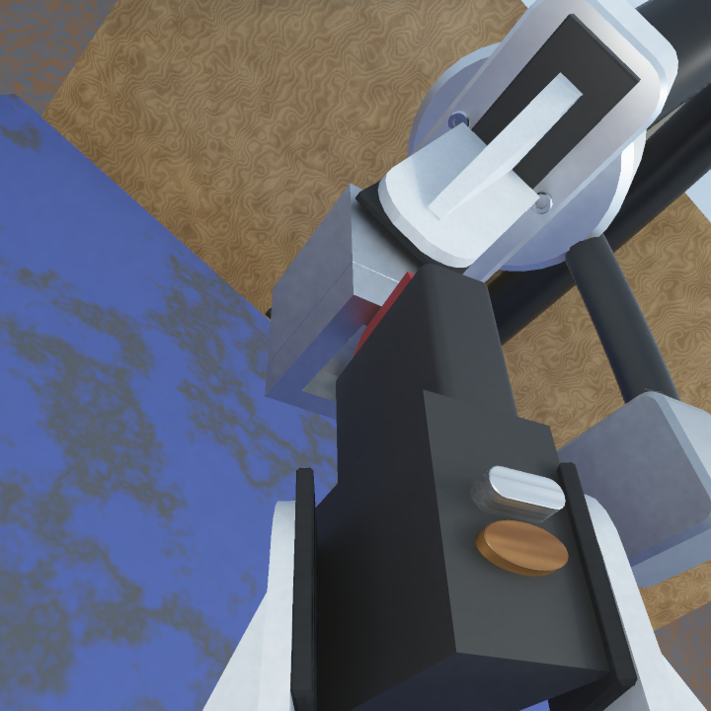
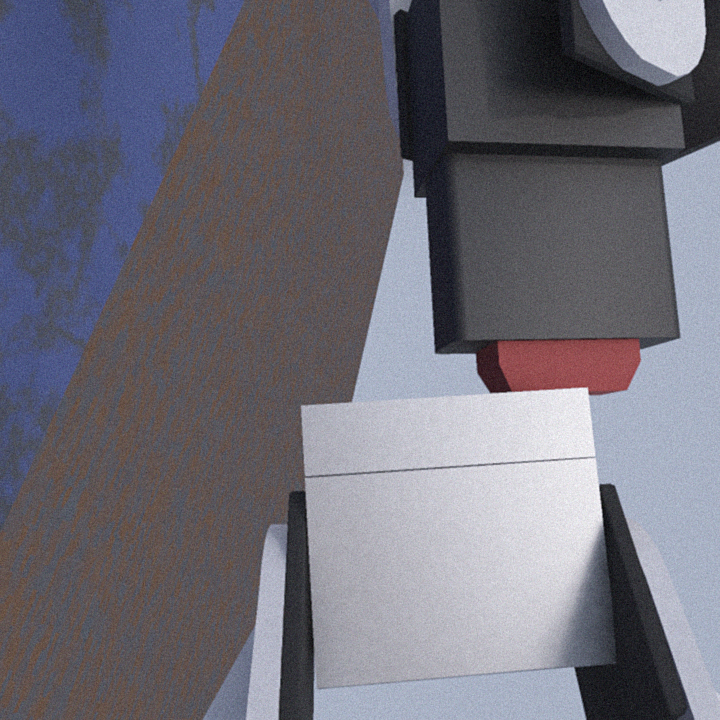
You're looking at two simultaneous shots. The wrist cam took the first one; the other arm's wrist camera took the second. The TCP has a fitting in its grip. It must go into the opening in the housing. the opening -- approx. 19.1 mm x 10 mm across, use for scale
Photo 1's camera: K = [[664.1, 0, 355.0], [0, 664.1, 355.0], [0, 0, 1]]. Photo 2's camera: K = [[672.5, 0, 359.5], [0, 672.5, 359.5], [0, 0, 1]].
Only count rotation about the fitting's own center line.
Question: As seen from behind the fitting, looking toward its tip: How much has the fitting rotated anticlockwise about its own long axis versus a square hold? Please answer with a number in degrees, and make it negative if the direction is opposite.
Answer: -25
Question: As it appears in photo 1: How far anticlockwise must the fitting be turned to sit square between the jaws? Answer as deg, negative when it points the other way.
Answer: 25
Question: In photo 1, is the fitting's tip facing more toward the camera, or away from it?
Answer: Away
